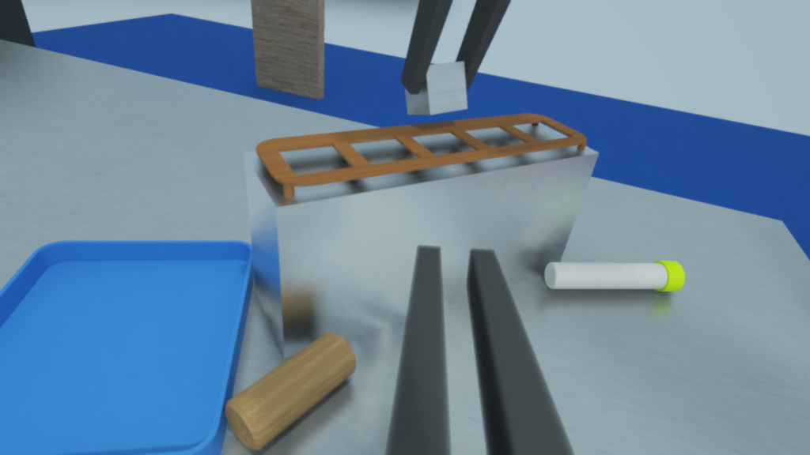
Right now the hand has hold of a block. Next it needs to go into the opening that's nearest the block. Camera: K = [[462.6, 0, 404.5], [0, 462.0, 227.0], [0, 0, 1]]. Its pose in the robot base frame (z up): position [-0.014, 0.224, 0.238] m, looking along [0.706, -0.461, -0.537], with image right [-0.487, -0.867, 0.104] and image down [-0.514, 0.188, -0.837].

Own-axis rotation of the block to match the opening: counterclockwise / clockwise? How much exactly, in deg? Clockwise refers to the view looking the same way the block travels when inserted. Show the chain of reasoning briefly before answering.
Across its lower end, its midline runs from (418, 114) to (454, 109)
Matched to the opening, that would run from (418, 114) to (454, 109)
So it's rolled about 0°
Final answer: 0°
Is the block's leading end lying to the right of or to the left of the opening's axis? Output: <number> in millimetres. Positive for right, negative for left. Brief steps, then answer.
Lower end at (437, 111), opening at (443, 142)
Gap along the axis ≈ 15.0 mm
Pushed straight in, it lands at (433, 135)
Its miss has a component of 10.7 px left
Scale that way ≈ 1.63 px/mm
Offset = 10.7 / 1.63 = 6.6 mm
Final answer: -6.6
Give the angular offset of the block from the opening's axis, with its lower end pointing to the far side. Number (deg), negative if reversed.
-14
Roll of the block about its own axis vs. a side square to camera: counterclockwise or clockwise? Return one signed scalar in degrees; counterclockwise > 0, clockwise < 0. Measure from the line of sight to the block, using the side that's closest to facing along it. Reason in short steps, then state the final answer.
Across its lower end, its midline runs from (418, 114) to (454, 109)
Square to the camera, that would run from (415, 114) to (458, 109)
So it's rolled about 33° counterclockwise
Final answer: 33
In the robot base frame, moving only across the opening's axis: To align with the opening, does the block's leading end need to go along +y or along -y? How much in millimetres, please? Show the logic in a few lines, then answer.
Move right ≈ 6.6 mm, along [-0.59, -0.81, 0.00]
Move to the far side ≈ -9.1 mm, along [0.81, -0.59, 0.00]
y: 6.6 × -0.81 + -9.1 × -0.59 = 0.0 mm
Final answer: 0.0 mm
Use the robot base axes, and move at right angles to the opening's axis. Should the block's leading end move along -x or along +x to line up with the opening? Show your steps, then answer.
Move right ≈ 6.6 mm, along [-0.59, -0.81, 0.00]
Move to the far side ≈ -9.1 mm, along [0.81, -0.59, 0.00]
x: 6.6 × -0.59 + -9.1 × 0.81 = -11.3 mm
Final answer: -x
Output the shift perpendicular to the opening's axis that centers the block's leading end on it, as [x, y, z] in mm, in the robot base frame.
[-11.2, 0.1, 0.0]
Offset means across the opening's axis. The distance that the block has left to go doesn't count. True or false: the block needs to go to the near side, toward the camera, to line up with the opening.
True
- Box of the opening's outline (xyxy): [408, 130, 479, 155]
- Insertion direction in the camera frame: [-0.10, 0.84, 0.54]
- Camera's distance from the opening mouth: 28.6 cm
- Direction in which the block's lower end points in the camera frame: [0.11, 0.95, 0.30]
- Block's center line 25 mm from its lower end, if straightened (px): (443, 69)
